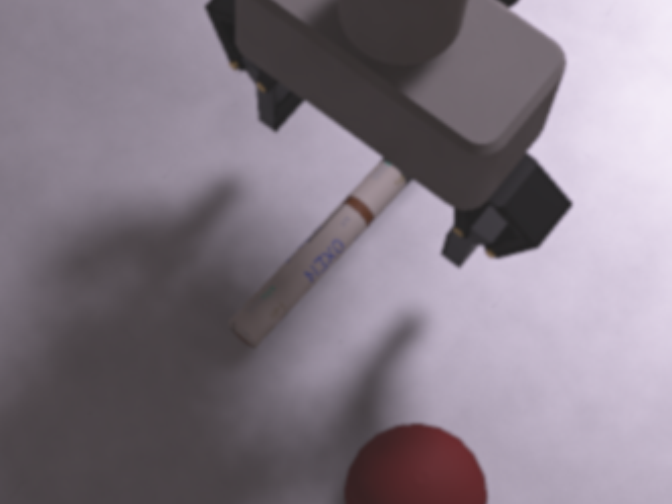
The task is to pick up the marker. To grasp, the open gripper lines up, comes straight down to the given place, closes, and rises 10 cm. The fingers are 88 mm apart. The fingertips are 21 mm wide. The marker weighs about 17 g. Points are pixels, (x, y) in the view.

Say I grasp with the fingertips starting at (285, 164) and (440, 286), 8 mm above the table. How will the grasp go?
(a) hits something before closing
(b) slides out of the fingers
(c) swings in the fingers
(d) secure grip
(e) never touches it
d
